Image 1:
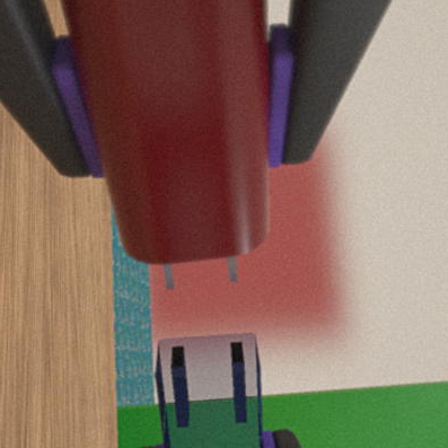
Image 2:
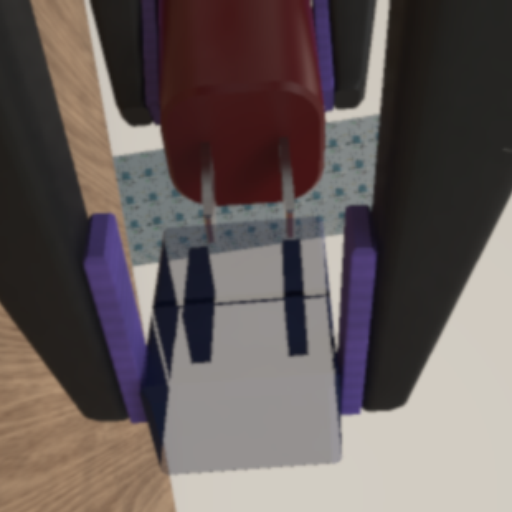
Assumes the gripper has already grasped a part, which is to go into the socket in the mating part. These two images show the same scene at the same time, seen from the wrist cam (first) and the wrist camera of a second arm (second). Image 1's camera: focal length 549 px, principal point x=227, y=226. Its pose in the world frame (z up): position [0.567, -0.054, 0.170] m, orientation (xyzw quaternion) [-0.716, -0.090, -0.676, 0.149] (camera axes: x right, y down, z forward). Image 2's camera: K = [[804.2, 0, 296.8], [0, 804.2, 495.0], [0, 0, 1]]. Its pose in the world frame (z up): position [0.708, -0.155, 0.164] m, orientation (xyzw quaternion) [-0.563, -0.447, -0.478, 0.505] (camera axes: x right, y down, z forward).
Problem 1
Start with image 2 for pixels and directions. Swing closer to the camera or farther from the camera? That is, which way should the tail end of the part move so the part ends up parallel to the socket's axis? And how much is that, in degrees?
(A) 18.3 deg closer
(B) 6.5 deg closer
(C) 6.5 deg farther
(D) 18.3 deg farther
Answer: D
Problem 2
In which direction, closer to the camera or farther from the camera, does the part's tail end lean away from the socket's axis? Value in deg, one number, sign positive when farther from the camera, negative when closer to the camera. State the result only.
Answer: -18.3
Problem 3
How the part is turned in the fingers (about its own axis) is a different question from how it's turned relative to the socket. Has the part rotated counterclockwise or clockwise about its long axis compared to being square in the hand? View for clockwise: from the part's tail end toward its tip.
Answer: Counterclockwise
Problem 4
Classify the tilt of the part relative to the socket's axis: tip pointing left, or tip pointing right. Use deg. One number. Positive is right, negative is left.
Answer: 3.6
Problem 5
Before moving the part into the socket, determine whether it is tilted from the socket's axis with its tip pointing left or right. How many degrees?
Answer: 3.6 deg right
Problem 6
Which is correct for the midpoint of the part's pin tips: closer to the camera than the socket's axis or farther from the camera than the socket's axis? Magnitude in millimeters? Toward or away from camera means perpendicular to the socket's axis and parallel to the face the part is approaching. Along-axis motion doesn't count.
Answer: 3.7 mm farther
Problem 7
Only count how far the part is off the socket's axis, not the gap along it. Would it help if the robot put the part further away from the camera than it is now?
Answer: No
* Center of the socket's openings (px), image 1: x=207, y=354
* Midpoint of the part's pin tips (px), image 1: x=201, y=275
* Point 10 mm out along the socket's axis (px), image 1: x=204, y=313
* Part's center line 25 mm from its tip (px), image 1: x=189, y=178
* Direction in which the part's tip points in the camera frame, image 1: [0.05, 0.74, 0.67]
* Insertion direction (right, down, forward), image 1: [0.05, 0.92, 0.39]
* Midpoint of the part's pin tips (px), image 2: x=250, y=228
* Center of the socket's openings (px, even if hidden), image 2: x=247, y=266
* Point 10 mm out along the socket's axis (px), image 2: x=248, y=229
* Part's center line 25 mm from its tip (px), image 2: x=242, y=113
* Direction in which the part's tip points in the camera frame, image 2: [0.08, 0.91, -0.40]
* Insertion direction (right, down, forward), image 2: [0.03, 0.74, -0.67]
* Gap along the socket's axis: 16.9 mm
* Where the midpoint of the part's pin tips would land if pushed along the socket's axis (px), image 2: x=249, y=289
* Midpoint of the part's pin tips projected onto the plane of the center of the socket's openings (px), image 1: x=206, y=344
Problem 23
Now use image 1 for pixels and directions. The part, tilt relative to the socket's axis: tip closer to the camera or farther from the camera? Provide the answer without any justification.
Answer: Farther
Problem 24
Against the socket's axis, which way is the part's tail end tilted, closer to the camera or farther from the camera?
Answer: Closer
